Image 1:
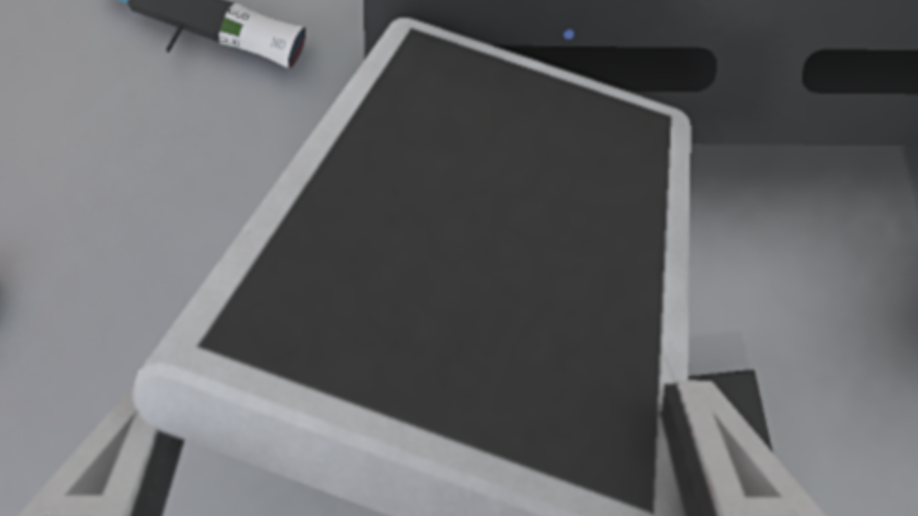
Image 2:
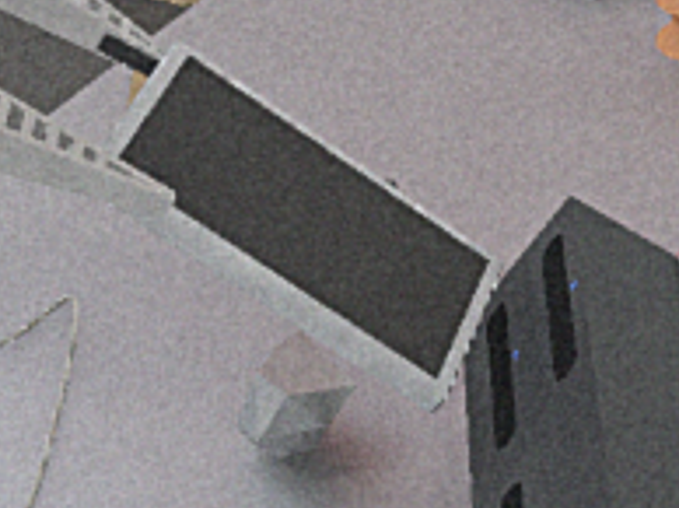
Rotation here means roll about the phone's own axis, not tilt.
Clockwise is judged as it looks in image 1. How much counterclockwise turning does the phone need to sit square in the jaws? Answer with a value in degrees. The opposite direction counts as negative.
14.5
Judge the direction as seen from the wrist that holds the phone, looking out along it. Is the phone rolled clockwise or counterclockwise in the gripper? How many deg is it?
clockwise, 14.5°
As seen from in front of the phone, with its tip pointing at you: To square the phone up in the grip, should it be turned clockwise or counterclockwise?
clockwise
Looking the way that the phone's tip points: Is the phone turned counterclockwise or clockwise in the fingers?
clockwise
